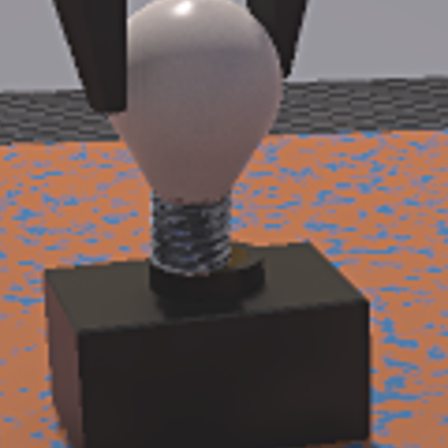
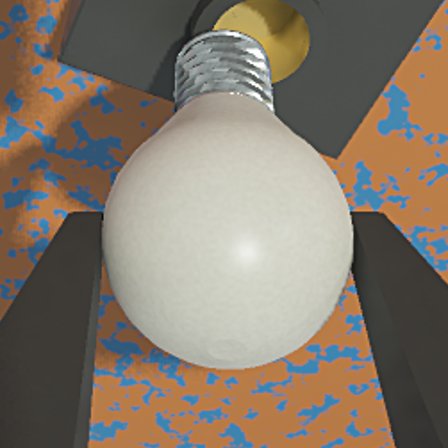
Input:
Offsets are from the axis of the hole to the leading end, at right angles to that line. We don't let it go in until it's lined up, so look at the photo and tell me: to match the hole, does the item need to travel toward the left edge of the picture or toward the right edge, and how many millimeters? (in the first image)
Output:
Toward the right edge, 3.4 mm
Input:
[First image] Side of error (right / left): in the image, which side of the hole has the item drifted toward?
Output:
Left
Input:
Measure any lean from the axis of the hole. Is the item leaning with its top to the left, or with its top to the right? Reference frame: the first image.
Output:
Top to the right
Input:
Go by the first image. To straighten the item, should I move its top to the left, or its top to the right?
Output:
Top to the left
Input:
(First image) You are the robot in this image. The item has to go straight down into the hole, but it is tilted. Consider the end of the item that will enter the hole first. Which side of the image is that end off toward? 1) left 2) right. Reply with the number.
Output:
1
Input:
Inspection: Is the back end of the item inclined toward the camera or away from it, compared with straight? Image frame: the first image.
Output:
The back end is inclined 10° toward the camera.
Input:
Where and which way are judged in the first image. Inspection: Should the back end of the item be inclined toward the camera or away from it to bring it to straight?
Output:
The back end should be inclined 10° away from the camera.
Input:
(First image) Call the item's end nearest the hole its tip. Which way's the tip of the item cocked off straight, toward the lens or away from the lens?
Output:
Away
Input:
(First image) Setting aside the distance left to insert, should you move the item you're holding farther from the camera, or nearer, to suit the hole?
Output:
Farther
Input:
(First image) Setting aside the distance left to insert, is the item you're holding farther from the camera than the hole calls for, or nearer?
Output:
Nearer
